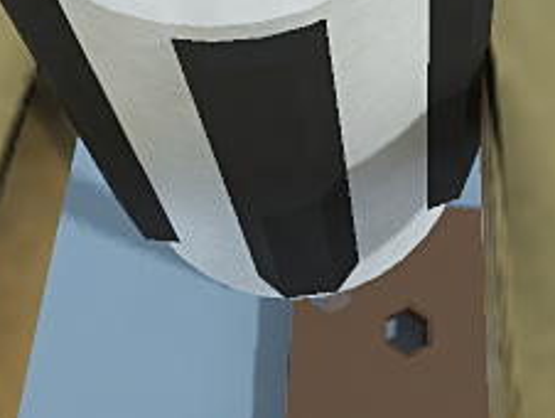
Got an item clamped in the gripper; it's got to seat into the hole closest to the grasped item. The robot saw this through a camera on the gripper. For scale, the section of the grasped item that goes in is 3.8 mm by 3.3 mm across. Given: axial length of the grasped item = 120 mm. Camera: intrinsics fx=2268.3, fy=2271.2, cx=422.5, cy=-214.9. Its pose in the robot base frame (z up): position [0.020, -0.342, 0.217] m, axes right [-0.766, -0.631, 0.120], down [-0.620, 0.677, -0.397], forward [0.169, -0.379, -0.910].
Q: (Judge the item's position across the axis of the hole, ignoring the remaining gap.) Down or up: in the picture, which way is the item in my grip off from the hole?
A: up

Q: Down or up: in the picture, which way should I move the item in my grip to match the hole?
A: down

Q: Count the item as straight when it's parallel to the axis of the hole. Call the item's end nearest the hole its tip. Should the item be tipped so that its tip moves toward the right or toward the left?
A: Its tip should move toward the left.

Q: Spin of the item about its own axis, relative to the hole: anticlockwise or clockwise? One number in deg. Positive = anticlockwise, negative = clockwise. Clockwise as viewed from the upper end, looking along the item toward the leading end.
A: 2

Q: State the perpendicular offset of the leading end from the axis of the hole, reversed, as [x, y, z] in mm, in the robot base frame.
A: [-6.9, -3.7, 0.0]

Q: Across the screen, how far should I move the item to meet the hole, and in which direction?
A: 7.7 mm to the right

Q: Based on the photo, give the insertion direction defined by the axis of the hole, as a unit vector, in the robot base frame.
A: [0.00, 0.00, -1.00]

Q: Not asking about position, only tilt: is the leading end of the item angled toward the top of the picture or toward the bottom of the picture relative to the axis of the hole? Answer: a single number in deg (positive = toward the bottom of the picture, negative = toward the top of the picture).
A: -1

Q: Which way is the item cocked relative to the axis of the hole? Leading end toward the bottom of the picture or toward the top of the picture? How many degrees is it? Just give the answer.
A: Up, 1 deg

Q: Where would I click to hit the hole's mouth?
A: (407, 329)

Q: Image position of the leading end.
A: (330, 292)

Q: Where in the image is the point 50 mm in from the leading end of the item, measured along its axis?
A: (302, 159)

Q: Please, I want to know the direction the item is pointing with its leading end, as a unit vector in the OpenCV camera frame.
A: [0.00, 0.38, 0.92]

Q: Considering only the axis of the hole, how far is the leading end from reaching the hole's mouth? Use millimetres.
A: Hard to tell when looking along the axis: probably 2 to 24 mm. A side view would settle it.

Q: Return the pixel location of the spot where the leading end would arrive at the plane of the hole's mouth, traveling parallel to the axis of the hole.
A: (323, 310)

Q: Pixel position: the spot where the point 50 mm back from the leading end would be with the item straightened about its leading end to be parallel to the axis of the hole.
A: (393, 145)

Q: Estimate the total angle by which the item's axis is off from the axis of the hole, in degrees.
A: 7 deg
